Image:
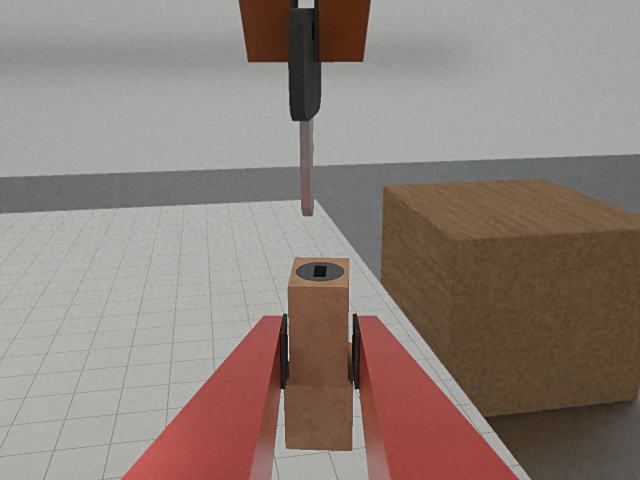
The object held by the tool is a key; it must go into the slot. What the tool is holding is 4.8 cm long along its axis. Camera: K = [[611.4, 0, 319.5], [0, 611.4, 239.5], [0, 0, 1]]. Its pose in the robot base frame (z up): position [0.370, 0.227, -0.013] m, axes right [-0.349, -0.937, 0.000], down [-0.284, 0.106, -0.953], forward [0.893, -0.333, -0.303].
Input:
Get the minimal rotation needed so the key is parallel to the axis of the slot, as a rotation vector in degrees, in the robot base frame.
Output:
[0, 0, 0]

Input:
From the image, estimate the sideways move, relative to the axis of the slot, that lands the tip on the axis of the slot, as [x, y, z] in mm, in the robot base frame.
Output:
[-3.4, -1.8, -0.1]

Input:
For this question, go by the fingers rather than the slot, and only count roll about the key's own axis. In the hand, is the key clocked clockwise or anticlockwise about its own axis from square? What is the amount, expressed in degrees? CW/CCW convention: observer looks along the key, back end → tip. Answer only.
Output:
clockwise, 6°

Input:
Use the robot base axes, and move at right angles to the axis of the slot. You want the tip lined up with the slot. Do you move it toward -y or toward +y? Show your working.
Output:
Move to the right ≈ 2.8 mm, along [-0.34, -0.94, 0.01]
Move further from the camera ≈ -2.6 mm, along [0.94, -0.34, 0.05]
y: 2.8 × -0.94 + -2.6 × -0.34 = -1.7 mm
Answer: -y

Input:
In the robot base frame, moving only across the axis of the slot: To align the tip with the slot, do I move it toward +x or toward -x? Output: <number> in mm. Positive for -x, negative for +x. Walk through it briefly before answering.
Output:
Move to the right ≈ 2.8 mm, along [-0.34, -0.94, 0.01]
Move further from the camera ≈ -2.6 mm, along [0.94, -0.34, 0.05]
x: 2.8 × -0.34 + -2.6 × 0.94 = -3.4 mm
Answer: 3.4

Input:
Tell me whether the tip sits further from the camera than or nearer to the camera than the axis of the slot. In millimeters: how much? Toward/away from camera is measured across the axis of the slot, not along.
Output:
further, 2.6 mm

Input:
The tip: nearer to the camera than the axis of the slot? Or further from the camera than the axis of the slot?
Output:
further

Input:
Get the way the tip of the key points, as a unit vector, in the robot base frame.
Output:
[0.04, -0.02, -1.00]
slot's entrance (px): (320, 271)
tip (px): (308, 215)
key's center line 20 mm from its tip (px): (307, 134)
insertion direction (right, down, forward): [0.01, 0.94, 0.35]
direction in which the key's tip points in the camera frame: [0.01, 0.94, 0.35]
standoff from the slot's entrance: 14.1 mm
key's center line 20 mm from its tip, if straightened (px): (307, 134)
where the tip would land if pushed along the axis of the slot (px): (308, 267)
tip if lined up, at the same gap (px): (319, 218)
